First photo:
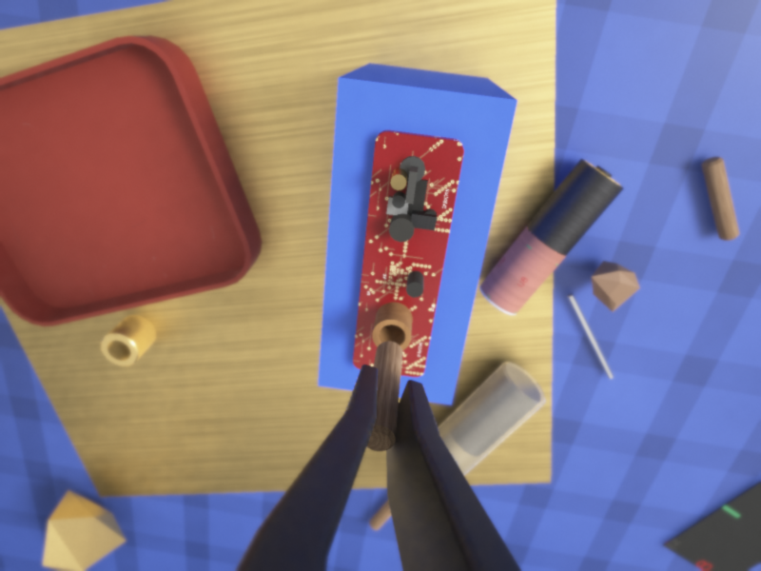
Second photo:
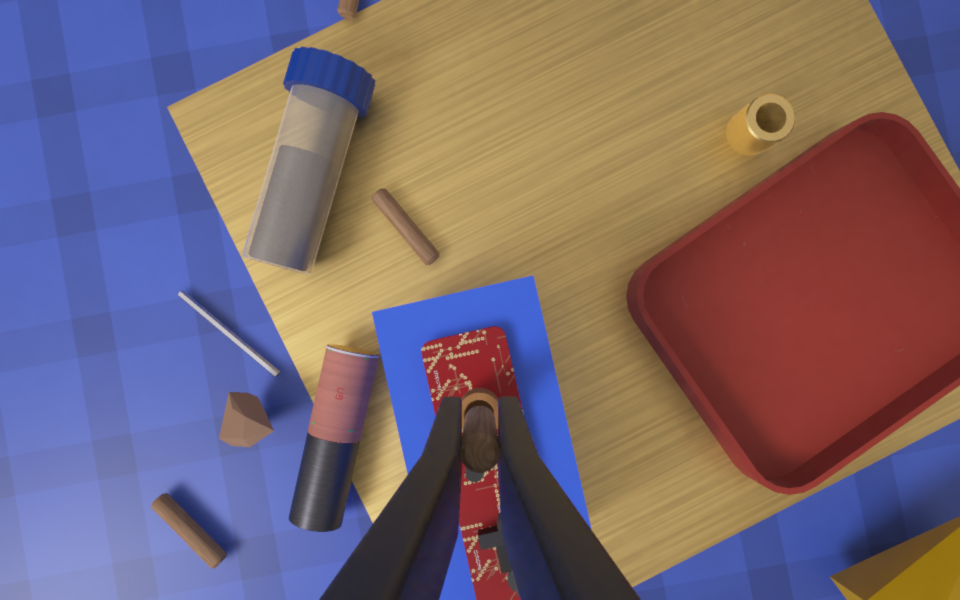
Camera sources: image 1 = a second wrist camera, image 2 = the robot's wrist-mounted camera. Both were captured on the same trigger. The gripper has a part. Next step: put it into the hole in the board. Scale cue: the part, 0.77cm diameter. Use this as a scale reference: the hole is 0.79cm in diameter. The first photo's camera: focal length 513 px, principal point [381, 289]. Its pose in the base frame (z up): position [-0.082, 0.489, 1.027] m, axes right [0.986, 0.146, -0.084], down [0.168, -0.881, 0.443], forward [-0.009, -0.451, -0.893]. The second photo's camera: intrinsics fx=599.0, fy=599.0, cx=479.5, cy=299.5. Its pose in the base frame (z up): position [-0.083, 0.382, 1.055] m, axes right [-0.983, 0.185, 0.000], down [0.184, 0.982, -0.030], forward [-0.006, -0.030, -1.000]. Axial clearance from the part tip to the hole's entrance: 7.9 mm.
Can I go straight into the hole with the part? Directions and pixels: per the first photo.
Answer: Yes. It's lined up and straight, so push it straight in.
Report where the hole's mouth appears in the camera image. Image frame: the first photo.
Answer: [391, 336]
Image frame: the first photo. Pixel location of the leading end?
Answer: [389, 350]
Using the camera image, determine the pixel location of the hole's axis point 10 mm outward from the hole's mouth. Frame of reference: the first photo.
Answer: [389, 355]
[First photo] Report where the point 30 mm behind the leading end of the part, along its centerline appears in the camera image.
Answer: [380, 421]
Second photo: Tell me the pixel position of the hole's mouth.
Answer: [479, 415]
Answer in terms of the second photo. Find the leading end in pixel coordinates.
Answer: [480, 420]
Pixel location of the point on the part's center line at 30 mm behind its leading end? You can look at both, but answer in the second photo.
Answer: [480, 446]
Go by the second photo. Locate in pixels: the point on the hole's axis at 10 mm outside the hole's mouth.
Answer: [479, 421]
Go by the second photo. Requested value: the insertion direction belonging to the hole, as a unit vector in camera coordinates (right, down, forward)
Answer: [0.00, 0.03, 1.00]
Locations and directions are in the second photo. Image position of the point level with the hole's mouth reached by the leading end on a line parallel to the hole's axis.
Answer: [480, 415]
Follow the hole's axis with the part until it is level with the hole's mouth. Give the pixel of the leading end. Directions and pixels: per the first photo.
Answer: [391, 336]
